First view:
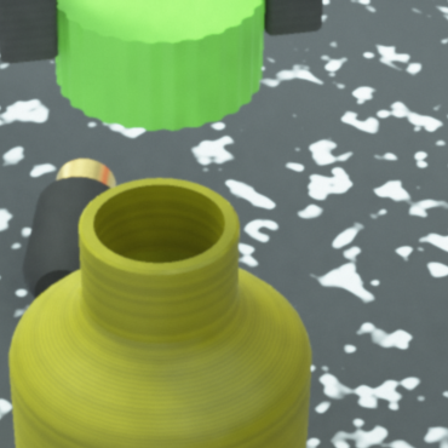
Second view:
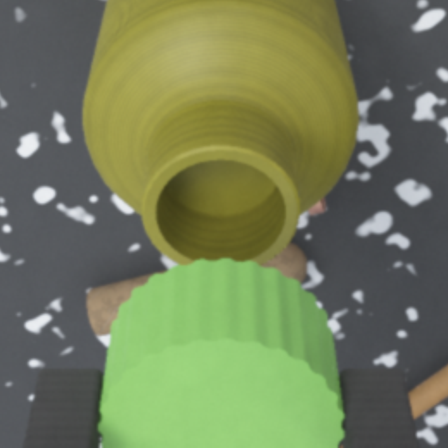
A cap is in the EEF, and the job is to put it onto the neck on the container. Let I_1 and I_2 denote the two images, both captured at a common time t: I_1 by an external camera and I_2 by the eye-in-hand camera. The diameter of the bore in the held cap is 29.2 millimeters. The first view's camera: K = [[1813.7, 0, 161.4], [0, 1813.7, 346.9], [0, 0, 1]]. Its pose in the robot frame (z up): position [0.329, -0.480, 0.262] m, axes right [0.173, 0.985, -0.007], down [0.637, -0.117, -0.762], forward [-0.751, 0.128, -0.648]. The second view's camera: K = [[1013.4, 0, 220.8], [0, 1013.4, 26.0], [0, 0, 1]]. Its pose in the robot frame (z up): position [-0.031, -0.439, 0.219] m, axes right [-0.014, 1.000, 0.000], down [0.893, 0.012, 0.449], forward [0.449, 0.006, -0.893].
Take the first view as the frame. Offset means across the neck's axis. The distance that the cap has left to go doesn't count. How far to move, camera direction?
1 mm away from the camera.
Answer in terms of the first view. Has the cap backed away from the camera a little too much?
No
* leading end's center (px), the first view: (159, 73)
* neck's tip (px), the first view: (159, 222)
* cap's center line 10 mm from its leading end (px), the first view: (158, 19)
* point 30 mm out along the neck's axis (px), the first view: (157, 74)
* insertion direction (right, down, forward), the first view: [0.01, 0.76, 0.65]
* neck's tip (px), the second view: (220, 214)
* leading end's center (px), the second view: (221, 346)
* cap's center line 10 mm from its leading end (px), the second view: (221, 398)
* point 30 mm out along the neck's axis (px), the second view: (220, 337)
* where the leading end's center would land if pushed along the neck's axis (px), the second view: (221, 218)
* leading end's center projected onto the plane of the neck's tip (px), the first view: (160, 226)
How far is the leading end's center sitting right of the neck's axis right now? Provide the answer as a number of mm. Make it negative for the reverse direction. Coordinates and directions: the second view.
0
